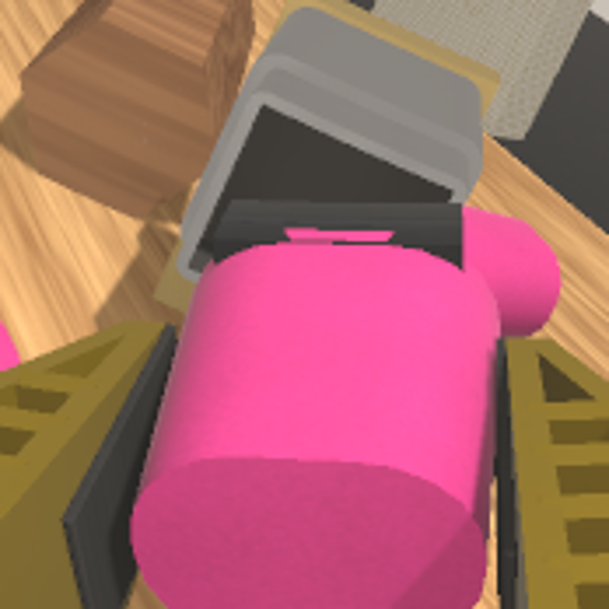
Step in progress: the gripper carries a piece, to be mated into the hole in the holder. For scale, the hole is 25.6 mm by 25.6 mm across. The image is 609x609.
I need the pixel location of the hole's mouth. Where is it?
[317, 232]
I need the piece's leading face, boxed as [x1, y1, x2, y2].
[239, 200, 457, 385]
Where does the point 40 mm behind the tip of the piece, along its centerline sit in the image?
[315, 511]
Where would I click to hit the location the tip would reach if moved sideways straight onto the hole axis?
[302, 275]
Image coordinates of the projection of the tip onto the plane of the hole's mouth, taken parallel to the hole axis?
[360, 253]
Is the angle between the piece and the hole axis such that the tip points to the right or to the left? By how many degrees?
left, 1.4 degrees
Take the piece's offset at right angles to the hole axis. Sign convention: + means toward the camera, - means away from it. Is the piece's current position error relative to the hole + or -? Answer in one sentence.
The error is -.
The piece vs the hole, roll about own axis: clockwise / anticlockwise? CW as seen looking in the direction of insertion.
anticlockwise
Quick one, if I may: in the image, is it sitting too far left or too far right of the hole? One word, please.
right
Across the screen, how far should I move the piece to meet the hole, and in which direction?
5.9 mm to the left
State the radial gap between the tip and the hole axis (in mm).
6.0 mm
